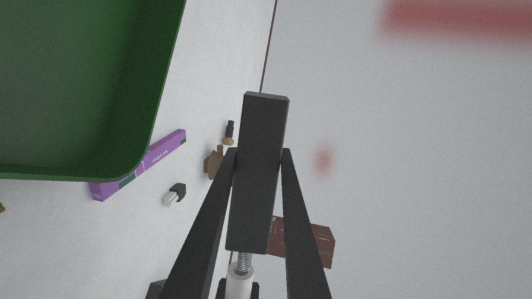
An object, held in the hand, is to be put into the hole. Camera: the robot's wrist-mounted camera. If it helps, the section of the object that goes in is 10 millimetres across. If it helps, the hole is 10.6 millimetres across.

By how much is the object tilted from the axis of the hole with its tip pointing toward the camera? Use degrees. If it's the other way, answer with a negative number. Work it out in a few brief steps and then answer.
Tip at (243, 266)
50 mm back along its center line: (252, 203)
If it were straight, that would be at (252, 200)
The difference has a component of 2.1 px toward the camera
At about 0.75 px/mm, that's 2.1 / 0.75 = 2.8 mm
Its tail end leans asin(2.8 / 50) = 3° that way, so its tip points away from the camera
Answer: -3

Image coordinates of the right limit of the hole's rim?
(248, 270)

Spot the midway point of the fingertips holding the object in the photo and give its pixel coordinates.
(258, 150)

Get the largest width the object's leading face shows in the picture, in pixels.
14 px

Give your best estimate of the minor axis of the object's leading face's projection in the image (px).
11 px

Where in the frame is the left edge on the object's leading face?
(236, 265)

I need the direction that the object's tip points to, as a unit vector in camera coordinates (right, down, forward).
[-0.14, 0.94, 0.31]

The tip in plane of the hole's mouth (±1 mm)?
no

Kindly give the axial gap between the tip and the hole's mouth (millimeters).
4.0 mm

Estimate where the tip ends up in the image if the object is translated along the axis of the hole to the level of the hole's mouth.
(242, 271)
